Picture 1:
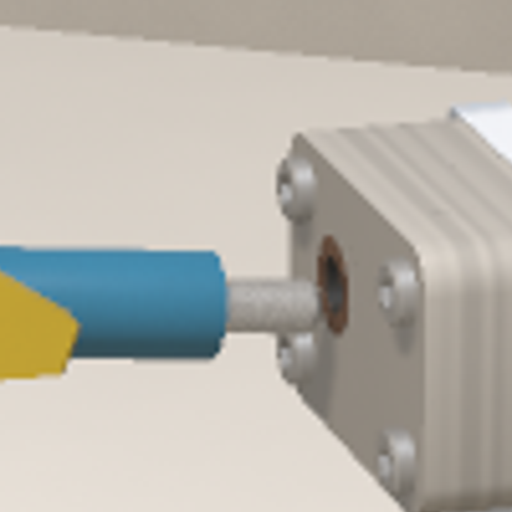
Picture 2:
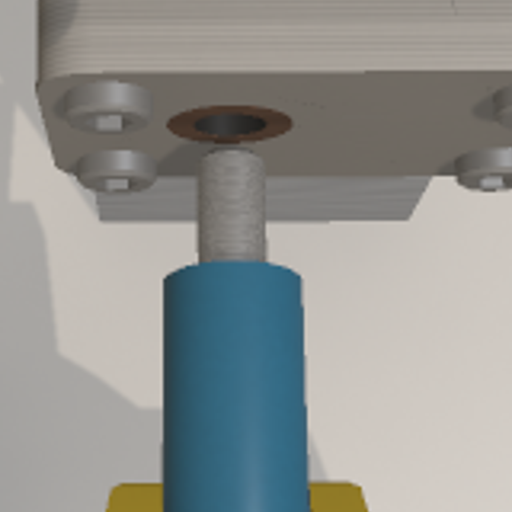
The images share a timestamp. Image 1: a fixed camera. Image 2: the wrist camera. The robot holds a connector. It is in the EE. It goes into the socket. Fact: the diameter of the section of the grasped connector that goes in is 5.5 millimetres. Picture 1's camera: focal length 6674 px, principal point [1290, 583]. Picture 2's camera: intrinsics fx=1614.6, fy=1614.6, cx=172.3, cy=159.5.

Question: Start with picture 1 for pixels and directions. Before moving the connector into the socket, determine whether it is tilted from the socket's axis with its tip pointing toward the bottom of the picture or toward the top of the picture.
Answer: Down

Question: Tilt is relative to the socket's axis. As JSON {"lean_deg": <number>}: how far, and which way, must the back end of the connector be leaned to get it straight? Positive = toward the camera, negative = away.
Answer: {"lean_deg": -2}

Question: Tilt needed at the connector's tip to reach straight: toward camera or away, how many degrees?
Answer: Toward, 2°
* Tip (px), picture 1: [315, 307]
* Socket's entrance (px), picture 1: [333, 286]
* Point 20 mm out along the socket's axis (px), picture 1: [141, 304]
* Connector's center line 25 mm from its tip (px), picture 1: [74, 303]
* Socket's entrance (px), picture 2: [230, 124]
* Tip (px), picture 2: [230, 154]
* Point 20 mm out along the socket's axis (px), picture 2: [234, 371]
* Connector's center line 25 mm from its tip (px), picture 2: [235, 459]
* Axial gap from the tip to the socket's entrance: 1.9 mm
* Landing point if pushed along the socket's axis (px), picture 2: [230, 132]
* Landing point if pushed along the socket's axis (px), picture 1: [333, 305]
